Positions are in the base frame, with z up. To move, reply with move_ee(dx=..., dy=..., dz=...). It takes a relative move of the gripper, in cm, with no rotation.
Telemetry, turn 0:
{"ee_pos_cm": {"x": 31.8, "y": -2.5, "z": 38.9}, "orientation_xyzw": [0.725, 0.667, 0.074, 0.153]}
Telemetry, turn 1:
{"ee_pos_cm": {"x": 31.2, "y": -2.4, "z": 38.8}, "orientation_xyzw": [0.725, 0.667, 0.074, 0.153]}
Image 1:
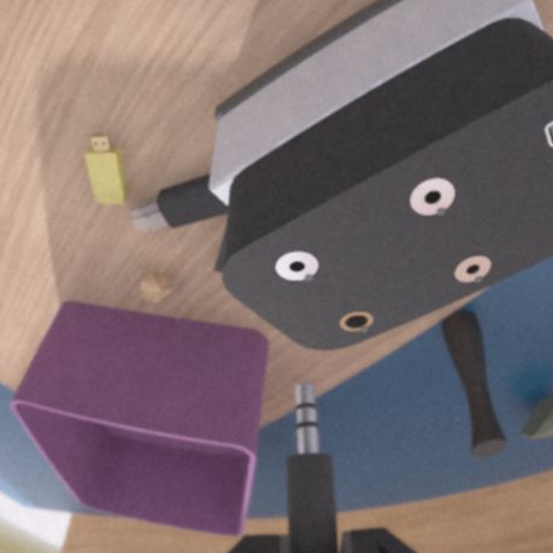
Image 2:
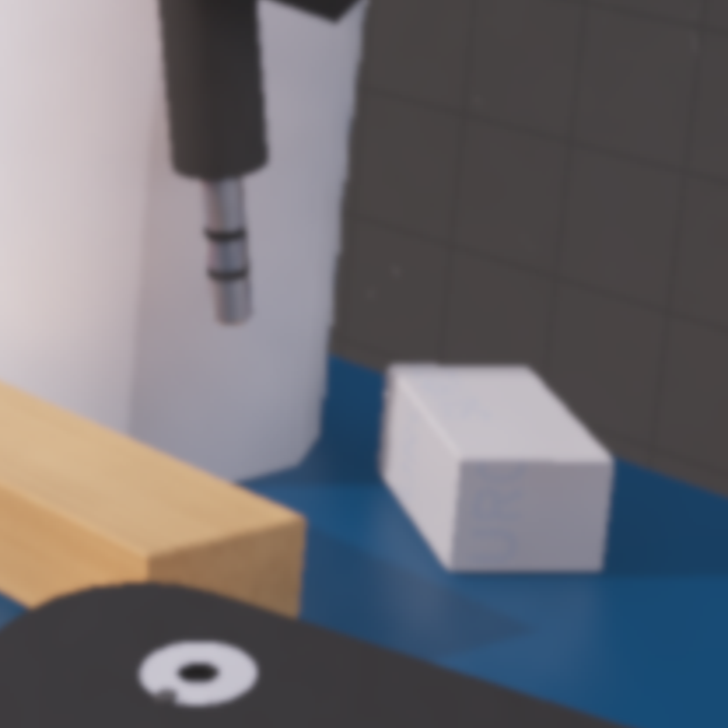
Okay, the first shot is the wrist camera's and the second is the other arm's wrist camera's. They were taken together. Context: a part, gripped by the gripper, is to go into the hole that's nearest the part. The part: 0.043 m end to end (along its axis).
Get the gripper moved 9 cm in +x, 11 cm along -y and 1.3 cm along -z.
move_ee(dx=9.0, dy=-11.0, dz=-1.3)

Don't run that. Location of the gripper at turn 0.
{"x": 31.8, "y": -2.5, "z": 38.9}
